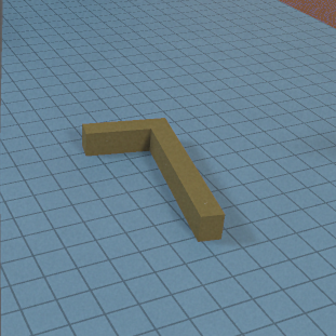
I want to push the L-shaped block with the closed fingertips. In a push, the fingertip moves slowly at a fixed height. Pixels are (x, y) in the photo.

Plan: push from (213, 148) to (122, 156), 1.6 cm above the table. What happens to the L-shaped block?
It slides, and turns counterclockwise by about 35° (seen from above).
